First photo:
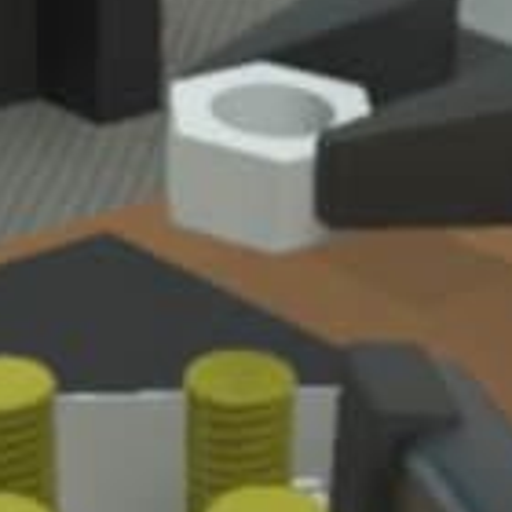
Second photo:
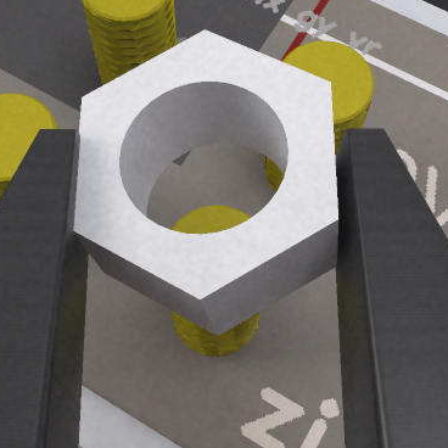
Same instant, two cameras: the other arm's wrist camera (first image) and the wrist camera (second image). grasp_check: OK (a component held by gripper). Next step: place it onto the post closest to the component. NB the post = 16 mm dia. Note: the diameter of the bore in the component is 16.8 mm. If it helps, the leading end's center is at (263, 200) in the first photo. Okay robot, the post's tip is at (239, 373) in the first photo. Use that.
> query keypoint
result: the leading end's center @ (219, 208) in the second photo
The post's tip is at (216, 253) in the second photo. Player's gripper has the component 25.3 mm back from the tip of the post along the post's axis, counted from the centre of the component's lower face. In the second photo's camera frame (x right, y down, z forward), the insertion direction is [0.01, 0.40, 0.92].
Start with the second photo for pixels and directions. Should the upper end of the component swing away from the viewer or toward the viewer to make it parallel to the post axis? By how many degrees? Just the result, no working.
0 degrees
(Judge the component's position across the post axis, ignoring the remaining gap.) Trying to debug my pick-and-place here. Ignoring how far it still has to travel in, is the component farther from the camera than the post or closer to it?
Closer
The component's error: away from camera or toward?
Toward the camera.
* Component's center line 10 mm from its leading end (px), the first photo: (270, 134)
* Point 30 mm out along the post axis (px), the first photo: (242, 174)
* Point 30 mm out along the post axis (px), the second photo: (218, 161)
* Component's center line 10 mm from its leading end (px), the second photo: (207, 170)
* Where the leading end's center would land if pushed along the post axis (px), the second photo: (217, 277)
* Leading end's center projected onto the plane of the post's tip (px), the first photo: (260, 366)
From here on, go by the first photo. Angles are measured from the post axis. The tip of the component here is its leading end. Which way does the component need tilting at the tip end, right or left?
Right
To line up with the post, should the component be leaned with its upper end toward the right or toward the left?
Its upper end should be leaned toward the left.
